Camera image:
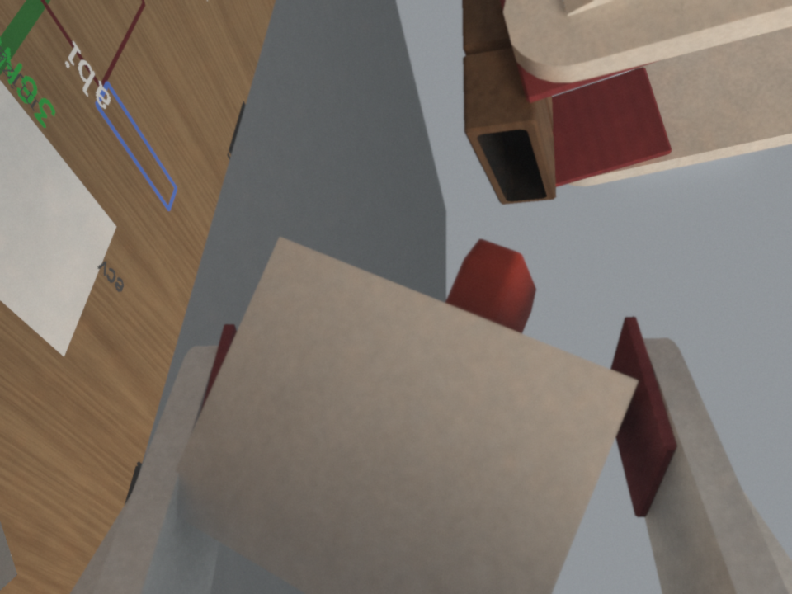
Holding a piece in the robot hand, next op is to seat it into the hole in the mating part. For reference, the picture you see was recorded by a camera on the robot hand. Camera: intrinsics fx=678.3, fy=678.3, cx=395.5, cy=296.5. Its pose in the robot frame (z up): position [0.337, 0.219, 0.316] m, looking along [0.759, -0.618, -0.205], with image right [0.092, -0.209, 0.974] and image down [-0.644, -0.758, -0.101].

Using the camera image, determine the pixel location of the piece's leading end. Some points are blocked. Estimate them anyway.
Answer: (510, 266)

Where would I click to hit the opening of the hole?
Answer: (515, 170)

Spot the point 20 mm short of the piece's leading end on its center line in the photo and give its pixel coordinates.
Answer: (459, 386)

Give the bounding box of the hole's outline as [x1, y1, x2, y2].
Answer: [475, 128, 547, 202]

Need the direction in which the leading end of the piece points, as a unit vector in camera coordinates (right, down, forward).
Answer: [0.40, -0.92, 0.06]

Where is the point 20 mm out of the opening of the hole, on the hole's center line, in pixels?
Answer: (519, 286)

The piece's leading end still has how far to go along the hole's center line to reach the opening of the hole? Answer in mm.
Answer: 18.3 mm

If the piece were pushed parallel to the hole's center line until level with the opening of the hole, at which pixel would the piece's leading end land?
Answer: (507, 155)

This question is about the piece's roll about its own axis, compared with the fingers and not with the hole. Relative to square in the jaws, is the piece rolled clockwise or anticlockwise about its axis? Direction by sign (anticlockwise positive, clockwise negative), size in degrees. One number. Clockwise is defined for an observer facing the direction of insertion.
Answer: 14

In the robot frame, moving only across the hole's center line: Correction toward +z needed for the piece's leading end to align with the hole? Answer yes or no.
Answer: Yes

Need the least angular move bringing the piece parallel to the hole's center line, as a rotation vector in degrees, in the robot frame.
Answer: [-15, 19, -3]

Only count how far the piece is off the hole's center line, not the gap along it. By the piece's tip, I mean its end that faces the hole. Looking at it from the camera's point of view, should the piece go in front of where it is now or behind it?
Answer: behind

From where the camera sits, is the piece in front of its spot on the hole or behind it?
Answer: in front

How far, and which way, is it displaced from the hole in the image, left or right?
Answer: 1.2 mm left

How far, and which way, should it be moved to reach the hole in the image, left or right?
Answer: 1.2 mm right

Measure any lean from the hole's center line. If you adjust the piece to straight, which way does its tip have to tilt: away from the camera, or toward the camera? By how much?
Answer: Away from the camera, 4 degrees

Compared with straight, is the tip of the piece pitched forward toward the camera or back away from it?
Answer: The tip is pitched forward toward the camera.

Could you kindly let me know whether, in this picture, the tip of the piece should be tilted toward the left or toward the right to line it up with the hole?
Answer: The tip should be tilted toward the left.

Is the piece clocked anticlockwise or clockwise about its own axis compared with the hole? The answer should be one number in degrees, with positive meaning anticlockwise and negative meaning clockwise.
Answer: -2

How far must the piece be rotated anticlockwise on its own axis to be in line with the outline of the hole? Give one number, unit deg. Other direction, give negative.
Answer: 2

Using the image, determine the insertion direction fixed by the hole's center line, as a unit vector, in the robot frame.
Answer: [0.79, 0.61, 0.06]

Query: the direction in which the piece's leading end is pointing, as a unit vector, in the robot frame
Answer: [0.67, 0.58, 0.47]

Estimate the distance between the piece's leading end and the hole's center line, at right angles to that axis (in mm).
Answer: 6.4
